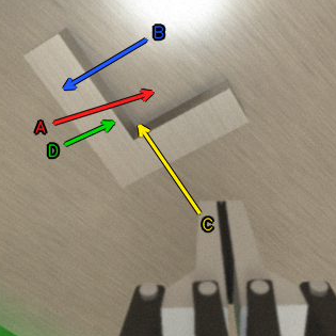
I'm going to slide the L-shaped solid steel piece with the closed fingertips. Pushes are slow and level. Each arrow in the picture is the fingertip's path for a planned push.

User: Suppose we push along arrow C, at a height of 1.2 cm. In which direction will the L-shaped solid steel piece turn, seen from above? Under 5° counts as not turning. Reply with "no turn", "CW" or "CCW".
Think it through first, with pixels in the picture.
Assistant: The push goes from [199, 212] to [139, 126].
In the picture, it goes mostly up.
The center of mass is at [134, 116].
The push's line passes through the center of mass.
Pushing up, through the center of mass, slides it with almost no turn.
Answer: no turn
